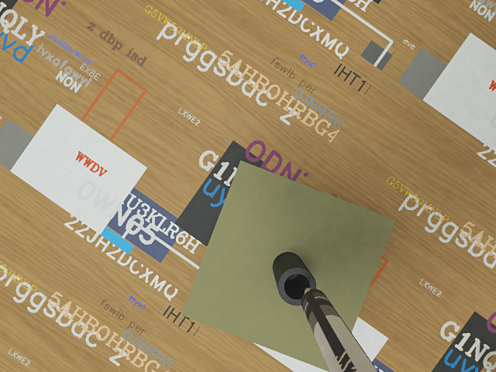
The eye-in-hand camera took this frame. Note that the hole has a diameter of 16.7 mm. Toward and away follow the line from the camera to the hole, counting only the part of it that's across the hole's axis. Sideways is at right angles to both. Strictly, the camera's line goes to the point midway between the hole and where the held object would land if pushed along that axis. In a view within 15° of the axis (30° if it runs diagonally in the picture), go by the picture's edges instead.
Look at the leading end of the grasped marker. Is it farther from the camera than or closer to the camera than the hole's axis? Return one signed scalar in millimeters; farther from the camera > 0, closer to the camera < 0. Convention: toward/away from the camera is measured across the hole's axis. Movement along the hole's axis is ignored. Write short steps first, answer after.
Leading end at (306, 288), hole at (297, 286)
Gap along the axis ≈ 21.2 mm
Pushed straight in, it lands at (300, 276)
Its miss has a component of 7.7 px closer to the camera
Scale that way ≈ 1.56 px/mm
Offset = 7.7 / 1.56 = 4.9 mm
Answer: -4.9
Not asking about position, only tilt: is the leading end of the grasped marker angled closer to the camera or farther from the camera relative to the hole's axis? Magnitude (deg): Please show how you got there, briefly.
If it were straight, the grasped marker would be seen about 22° from end-on
It's seen about 22° from end-on
Its back end leans 22 - 22 = 0°
Answer: 0°
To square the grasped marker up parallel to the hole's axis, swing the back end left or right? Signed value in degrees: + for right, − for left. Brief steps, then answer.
Leading end at (306, 288)
50 mm back along its center line: (331, 333)
If it were straight, that would be at (331, 333)
The difference has a component of 0.0 px left
At about 2.53 px/mm, that's 0.0 / 2.53 = 0.0 mm
Its back end leans asin(0.0 / 50) = 0° that way
Answer: 0
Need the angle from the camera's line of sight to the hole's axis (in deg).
21
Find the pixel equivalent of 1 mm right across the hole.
1.6
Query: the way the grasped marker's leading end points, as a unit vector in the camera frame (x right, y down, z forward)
[0.00, -0.01, 1.00]
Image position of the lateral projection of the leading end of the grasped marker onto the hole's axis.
(303, 299)
